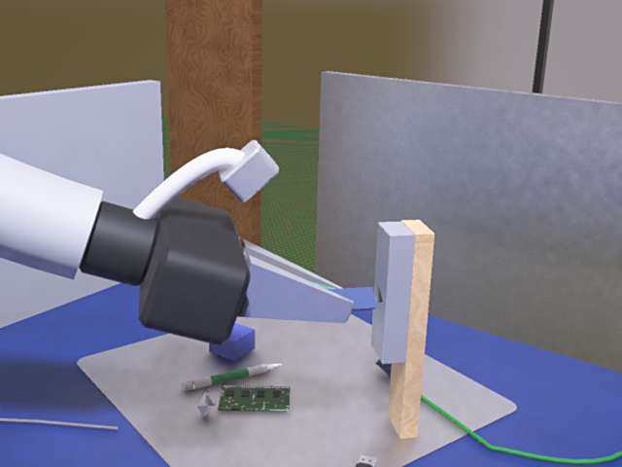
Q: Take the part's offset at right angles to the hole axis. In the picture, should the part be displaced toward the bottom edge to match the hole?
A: No
